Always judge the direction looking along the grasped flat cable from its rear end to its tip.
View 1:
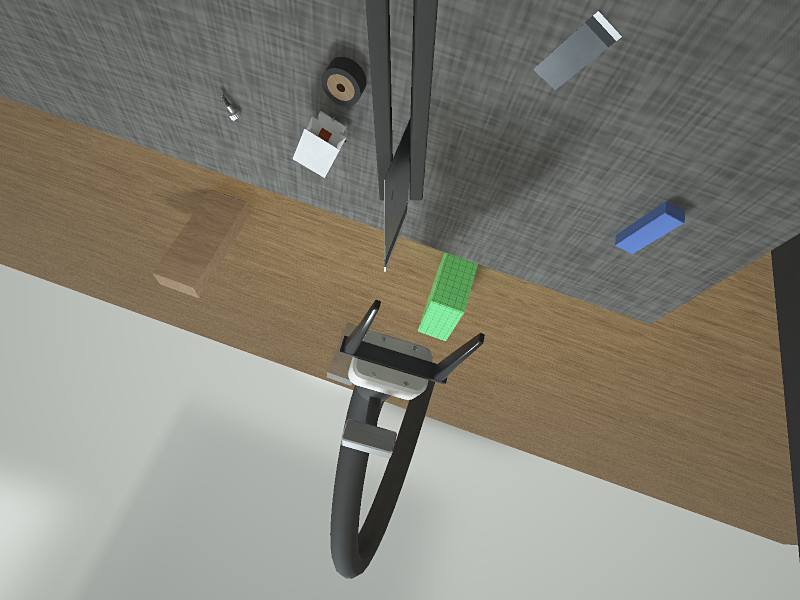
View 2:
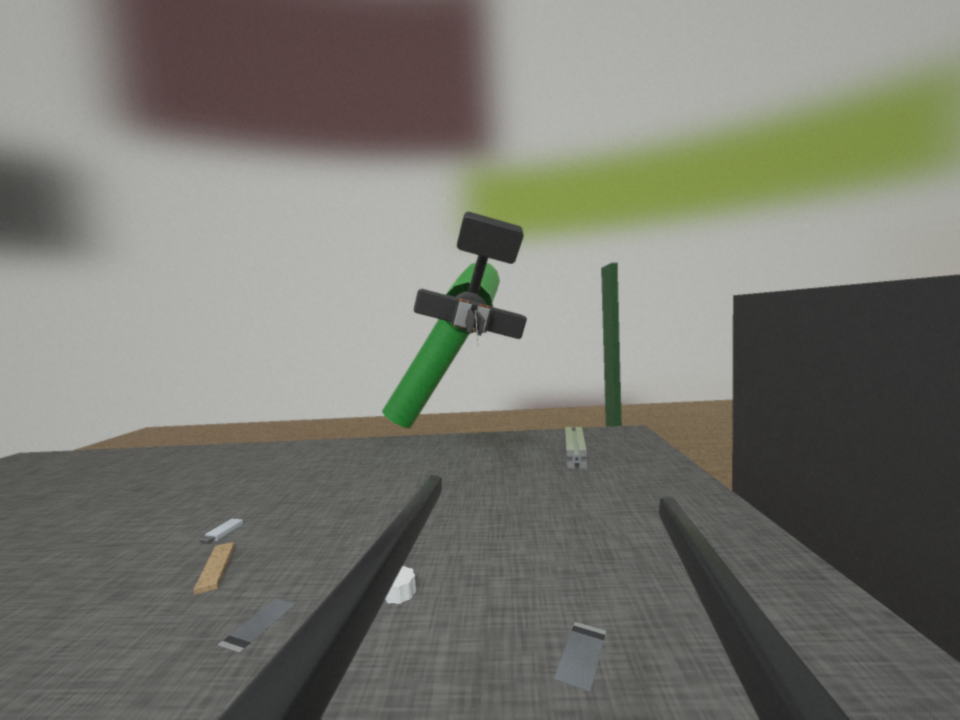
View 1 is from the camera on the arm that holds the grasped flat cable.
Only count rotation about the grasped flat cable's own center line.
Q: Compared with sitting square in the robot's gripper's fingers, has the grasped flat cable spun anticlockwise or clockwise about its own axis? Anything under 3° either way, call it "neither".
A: Clockwise
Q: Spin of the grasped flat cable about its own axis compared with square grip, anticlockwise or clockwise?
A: Clockwise
